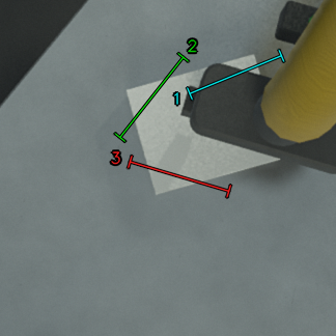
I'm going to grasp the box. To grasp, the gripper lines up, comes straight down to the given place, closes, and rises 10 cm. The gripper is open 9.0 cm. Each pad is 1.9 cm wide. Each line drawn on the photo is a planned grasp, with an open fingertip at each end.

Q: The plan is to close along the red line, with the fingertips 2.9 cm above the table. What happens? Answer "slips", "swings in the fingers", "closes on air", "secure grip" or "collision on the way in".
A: slips
